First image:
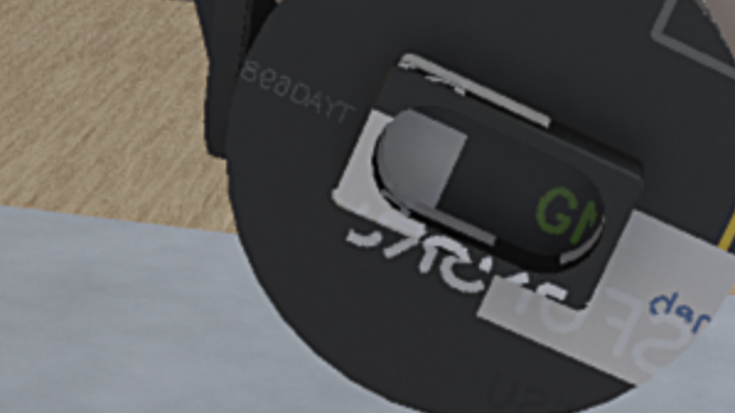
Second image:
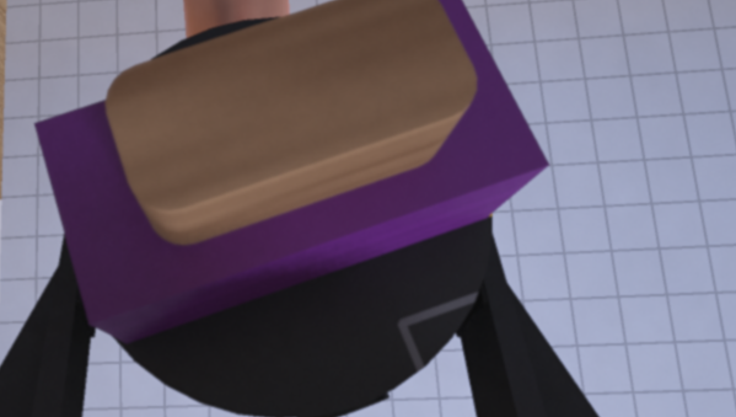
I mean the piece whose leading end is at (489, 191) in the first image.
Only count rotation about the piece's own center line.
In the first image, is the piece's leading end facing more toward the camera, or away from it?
toward

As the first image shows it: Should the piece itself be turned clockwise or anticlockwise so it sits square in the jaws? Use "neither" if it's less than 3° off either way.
anticlockwise

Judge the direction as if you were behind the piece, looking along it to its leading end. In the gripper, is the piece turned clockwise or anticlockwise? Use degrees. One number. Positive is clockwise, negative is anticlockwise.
-19

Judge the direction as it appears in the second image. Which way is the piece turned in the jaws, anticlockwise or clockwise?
anticlockwise

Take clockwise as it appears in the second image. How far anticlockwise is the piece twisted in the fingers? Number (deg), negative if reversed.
19
